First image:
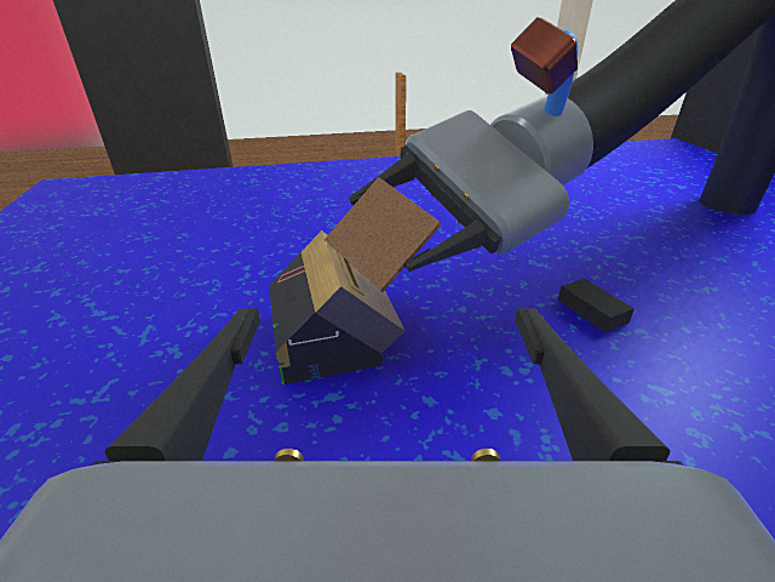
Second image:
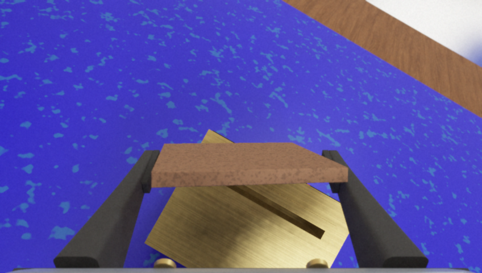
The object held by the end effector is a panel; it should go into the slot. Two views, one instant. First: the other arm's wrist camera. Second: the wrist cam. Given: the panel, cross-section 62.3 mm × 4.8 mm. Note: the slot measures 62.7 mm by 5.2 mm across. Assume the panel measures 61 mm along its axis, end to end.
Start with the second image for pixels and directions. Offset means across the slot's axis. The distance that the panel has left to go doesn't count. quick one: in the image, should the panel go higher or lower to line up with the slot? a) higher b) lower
b

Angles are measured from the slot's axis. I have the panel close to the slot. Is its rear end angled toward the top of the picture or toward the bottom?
Bottom

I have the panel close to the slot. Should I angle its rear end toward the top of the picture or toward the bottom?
Top

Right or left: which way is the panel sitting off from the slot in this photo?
left

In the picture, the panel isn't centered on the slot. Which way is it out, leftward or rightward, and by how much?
Leftward, 20.3 mm

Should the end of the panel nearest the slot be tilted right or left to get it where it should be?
right

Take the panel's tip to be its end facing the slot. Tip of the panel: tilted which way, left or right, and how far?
9.2° to the left

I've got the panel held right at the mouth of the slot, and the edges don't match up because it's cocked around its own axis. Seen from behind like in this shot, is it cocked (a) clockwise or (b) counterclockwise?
b

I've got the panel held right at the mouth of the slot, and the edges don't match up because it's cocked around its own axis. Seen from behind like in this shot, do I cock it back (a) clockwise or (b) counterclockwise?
a

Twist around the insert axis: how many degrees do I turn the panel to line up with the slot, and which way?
29.4°, clockwise
